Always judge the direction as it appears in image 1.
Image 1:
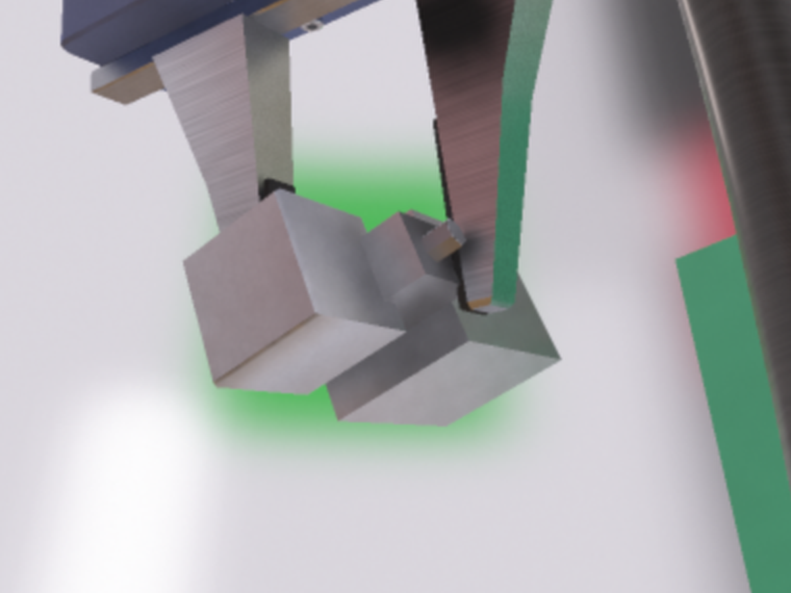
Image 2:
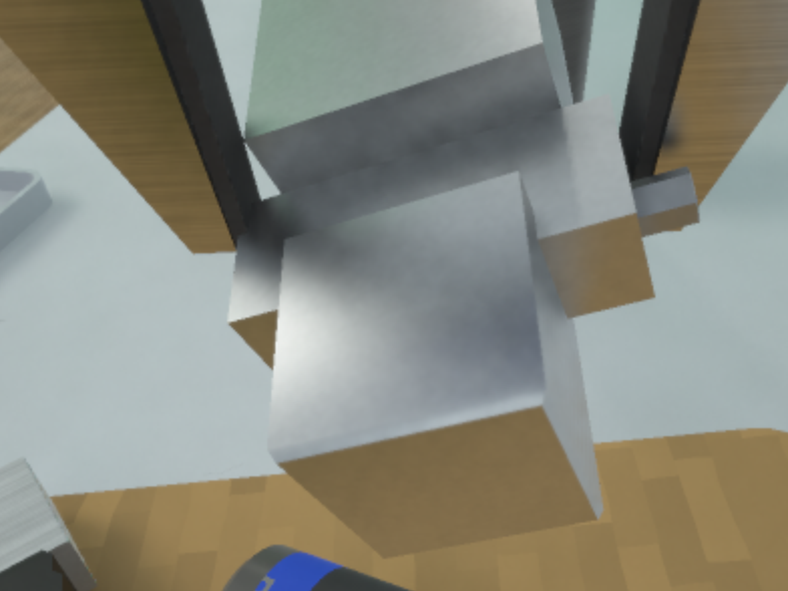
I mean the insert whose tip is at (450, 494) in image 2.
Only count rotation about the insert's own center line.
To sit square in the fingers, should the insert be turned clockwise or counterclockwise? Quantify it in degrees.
18.0° clockwise
